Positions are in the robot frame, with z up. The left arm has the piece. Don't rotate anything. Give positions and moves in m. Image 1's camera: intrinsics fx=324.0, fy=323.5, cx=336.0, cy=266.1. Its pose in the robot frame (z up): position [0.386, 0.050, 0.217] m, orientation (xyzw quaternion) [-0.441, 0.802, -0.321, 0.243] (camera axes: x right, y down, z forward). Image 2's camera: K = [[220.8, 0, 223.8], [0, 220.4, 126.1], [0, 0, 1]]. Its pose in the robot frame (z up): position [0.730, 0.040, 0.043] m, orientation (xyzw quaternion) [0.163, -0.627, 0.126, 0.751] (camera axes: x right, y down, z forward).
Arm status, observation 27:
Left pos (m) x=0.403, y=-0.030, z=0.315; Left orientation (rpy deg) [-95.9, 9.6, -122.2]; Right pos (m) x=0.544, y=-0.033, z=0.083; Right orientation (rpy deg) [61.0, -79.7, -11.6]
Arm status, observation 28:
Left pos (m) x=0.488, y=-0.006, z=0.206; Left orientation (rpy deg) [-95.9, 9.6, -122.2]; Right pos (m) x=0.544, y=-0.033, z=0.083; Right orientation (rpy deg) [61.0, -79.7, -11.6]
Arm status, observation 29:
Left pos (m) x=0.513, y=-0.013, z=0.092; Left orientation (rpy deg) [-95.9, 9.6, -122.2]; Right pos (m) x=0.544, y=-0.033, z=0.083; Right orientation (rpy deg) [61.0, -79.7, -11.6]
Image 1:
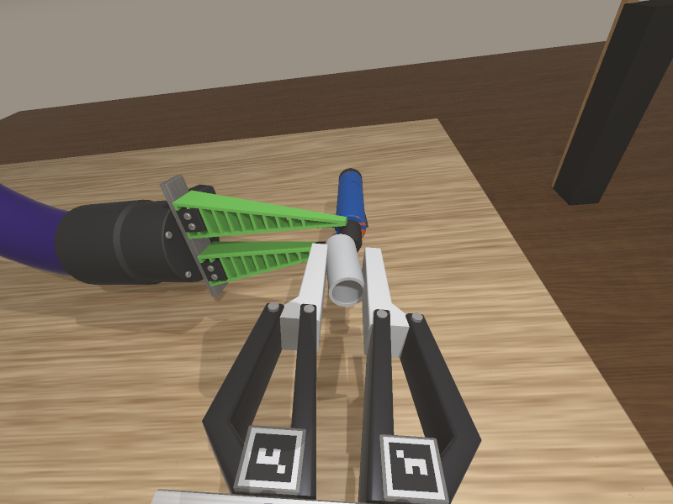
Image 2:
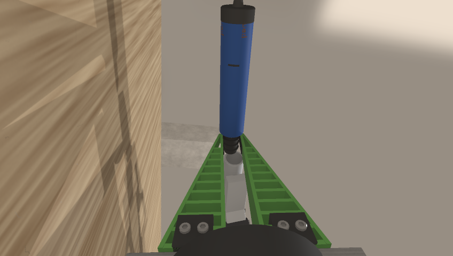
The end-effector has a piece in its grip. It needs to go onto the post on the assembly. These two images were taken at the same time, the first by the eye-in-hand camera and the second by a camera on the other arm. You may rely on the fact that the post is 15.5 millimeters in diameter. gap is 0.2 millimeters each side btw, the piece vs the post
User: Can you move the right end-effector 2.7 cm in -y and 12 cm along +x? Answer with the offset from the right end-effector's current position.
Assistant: x=0.120, y=-0.027, z=0.000
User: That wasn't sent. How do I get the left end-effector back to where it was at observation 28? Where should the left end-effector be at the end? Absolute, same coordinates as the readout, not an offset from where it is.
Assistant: x=0.488, y=-0.006, z=0.206
